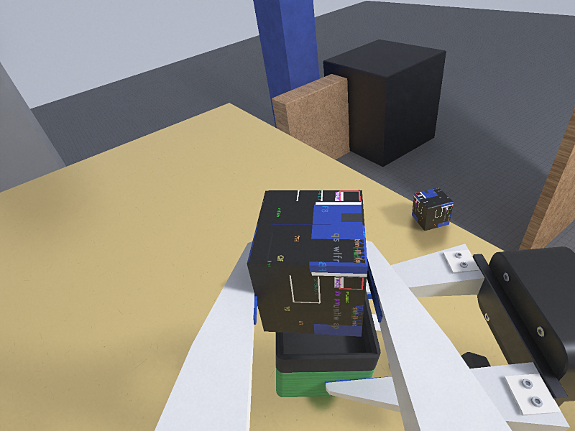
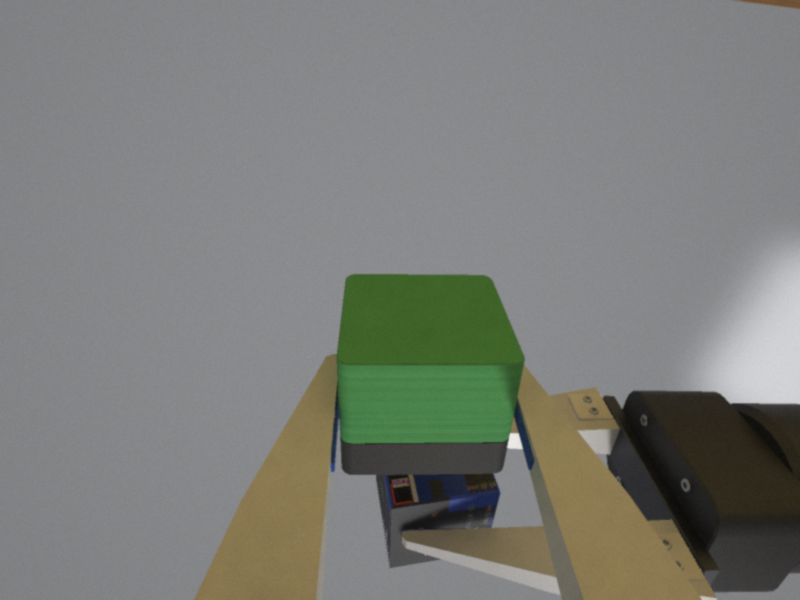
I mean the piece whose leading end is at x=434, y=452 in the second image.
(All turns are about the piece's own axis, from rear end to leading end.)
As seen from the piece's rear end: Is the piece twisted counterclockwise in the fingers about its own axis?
no
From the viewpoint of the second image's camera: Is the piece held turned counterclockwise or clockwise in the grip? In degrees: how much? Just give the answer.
counterclockwise, 8 degrees
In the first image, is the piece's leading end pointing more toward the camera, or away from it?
away
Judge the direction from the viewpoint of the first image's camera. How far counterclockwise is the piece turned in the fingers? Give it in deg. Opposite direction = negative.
-8
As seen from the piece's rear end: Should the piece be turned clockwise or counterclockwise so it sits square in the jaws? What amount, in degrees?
counterclockwise, 8 degrees
